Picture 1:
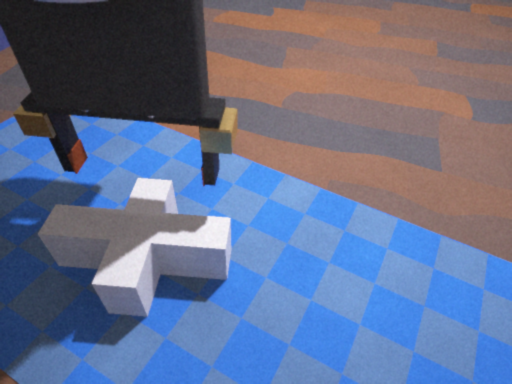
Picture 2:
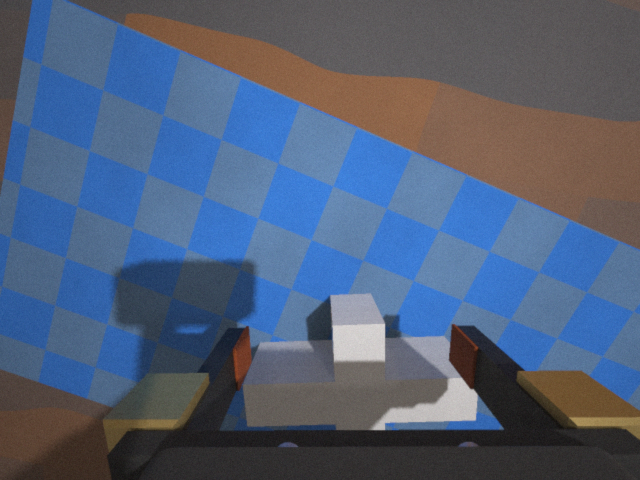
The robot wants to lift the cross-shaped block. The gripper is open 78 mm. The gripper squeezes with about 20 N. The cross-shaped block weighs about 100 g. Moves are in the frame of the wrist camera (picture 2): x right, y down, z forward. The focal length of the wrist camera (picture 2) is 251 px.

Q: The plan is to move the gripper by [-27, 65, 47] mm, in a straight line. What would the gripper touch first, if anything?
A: The cross-shaped block

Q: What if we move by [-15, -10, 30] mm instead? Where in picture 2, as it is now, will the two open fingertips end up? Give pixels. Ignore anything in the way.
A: [238, 299] and [390, 297]

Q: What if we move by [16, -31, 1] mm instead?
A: [291, 264] and [489, 261]

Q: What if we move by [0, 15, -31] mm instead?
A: [218, 448] and [511, 447]
